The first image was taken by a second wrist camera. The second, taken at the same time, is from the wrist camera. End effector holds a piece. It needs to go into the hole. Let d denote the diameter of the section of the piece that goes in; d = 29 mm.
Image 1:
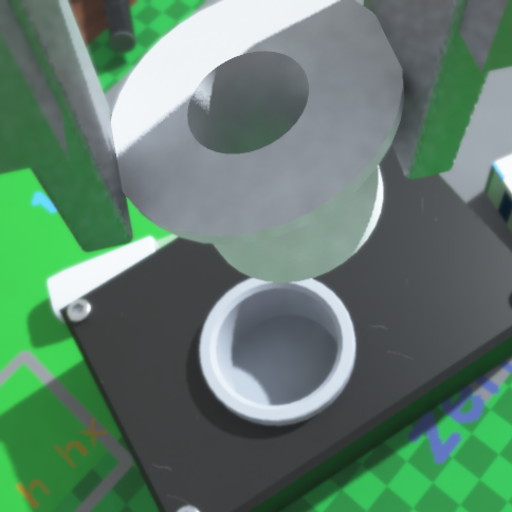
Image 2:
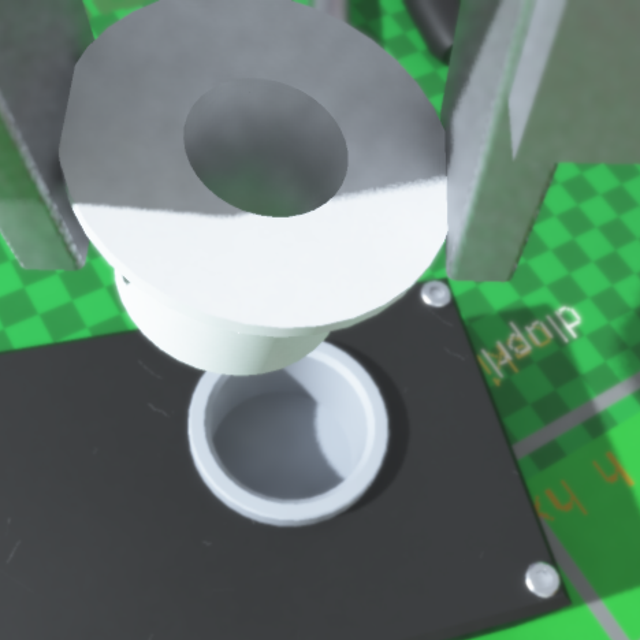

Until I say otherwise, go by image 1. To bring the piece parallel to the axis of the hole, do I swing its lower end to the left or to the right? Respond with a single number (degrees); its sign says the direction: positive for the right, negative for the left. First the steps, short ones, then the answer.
Lower end at x=293, y=201
20 mm back along its center line: x=255, y=119
If it were straight, that would be at x=273, y=119
The difference has a component of 17.4 px to the left
At about 7.59 px/mm, that's 17.4 / 7.59 = 2.3 mm
Its upper end leans asin(2.3 / 20) = 7° that way, so its lower end points to the right
=> -7

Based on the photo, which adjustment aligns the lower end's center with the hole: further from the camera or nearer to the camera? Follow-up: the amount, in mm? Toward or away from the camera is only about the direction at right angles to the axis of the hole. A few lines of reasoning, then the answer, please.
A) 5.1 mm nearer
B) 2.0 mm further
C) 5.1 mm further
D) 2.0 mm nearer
Image 1: lower end at x=293, y=201, hole at x=275, y=343
Image 2: lower end at x=233, y=268, hole at x=290, y=421
Let g be the gap along the axis, d the offset away from image 1's camera, and s the offset to the right in image 1
s ≈ 12.3 mm
In image 1 it looks 19.5 mm out along the axis: 0.36 g + 0.93 d - 0.11 s = 19.5
In image 2 it looks 16.9 mm out along the axis: 0.4 g - 0.9 d - 0.2 s = 16.9
Solving: g = 52.8 mm, d = 2.0 mm
=> D

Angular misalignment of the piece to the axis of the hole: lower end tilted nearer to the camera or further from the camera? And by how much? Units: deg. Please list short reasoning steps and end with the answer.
If it were straight, the piece would be seen about 33° from end-on
It's seen about 36° from end-on
Its upper end leans 36 - 33 = 3° further from the camera, so its lower end points nearer to the camera
=> Nearer, 3 degrees
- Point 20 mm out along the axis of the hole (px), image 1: x=260, y=312
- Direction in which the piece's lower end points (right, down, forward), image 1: [0.27, 0.38, 0.89]
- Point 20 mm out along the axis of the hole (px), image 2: x=301, y=375
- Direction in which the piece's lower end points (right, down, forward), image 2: [-0.23, 0.34, 0.91]
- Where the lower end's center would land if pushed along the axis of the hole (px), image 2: x=225, y=428
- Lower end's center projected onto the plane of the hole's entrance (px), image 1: x=320, y=319
